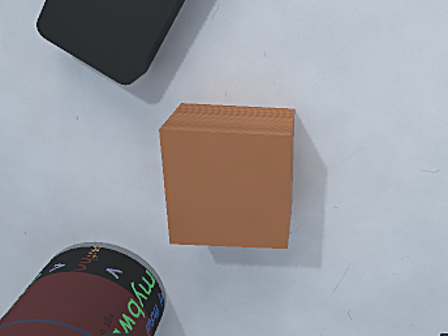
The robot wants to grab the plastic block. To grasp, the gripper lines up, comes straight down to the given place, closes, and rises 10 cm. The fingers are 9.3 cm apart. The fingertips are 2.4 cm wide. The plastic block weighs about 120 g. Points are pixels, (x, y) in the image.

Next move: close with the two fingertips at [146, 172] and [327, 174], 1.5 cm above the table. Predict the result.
It's held firmly, and lifts cleanly.
